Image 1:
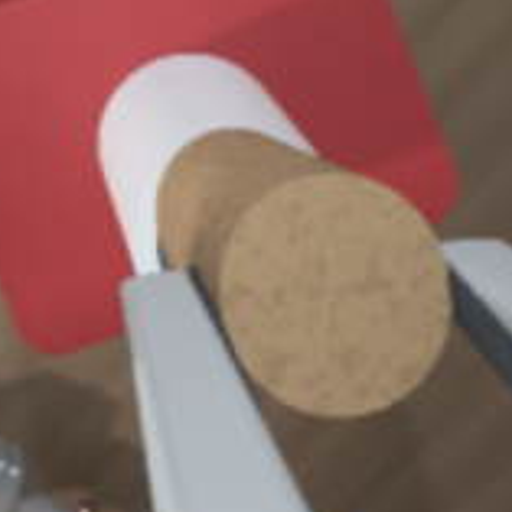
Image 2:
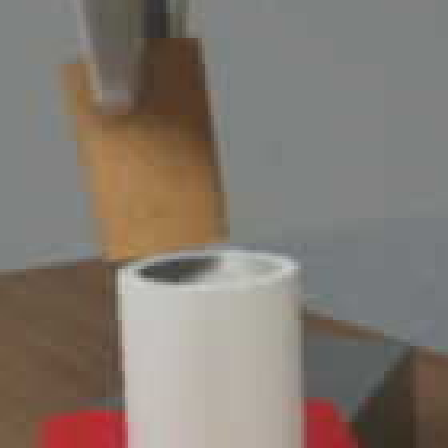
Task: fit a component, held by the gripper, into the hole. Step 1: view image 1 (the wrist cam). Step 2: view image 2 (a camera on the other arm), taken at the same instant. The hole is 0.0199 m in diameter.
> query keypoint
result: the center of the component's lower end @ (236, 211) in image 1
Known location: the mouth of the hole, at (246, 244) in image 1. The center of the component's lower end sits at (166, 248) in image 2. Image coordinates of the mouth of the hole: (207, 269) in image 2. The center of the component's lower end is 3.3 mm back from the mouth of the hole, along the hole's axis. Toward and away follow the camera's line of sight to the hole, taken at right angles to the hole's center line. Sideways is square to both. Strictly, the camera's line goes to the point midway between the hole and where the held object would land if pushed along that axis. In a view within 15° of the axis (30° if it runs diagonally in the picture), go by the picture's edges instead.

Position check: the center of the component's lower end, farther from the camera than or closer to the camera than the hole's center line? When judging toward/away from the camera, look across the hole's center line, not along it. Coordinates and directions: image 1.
Closer
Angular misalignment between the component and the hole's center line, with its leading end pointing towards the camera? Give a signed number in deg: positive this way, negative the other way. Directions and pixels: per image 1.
-7
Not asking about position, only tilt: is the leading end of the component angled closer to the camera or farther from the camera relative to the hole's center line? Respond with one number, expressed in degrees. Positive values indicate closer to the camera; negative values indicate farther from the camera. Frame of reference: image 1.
-7
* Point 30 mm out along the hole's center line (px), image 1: (332, 401)
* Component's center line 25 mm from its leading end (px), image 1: (324, 284)
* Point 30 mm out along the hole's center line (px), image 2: (196, 52)
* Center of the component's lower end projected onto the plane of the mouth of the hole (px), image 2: (167, 271)
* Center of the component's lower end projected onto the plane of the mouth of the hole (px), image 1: (229, 199)
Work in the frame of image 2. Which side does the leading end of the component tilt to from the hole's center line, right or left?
Right
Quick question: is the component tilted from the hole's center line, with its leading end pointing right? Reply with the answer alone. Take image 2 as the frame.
Yes
